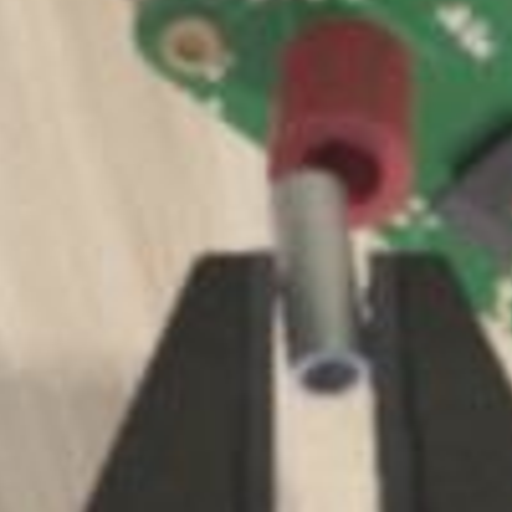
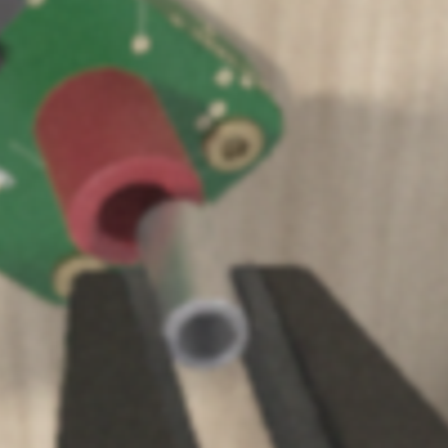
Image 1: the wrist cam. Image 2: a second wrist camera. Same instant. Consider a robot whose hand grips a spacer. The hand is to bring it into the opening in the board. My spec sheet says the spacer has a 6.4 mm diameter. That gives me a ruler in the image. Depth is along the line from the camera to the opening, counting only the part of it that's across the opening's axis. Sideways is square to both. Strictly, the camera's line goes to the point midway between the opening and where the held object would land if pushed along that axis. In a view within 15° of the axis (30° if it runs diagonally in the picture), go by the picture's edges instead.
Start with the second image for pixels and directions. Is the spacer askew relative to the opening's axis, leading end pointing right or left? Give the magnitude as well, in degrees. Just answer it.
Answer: 4° right
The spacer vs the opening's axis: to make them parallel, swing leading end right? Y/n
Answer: No
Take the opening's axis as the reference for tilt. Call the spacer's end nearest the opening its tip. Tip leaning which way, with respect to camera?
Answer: Away from the camera.
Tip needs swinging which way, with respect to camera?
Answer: Toward the camera.
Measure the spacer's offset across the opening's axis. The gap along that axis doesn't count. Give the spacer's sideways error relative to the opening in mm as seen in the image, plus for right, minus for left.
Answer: +2.3 mm
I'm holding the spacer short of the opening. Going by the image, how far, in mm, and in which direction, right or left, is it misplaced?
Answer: 2.3 mm, right
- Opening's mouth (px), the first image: (338, 177)
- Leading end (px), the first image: (305, 198)
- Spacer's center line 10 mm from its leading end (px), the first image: (318, 295)
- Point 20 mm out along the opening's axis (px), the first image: (326, 340)
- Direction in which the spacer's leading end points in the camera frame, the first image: [-0.09, -0.75, 0.65]
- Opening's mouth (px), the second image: (136, 214)
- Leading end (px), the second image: (174, 234)
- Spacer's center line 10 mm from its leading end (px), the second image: (191, 288)
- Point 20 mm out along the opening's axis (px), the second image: (202, 364)
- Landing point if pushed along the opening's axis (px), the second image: (164, 212)
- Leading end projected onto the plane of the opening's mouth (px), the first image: (308, 175)
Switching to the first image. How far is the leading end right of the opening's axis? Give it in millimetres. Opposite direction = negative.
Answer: -2.5
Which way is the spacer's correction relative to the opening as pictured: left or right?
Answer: Right
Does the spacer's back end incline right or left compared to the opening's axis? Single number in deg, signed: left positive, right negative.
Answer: -10
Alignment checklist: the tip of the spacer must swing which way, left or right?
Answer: right
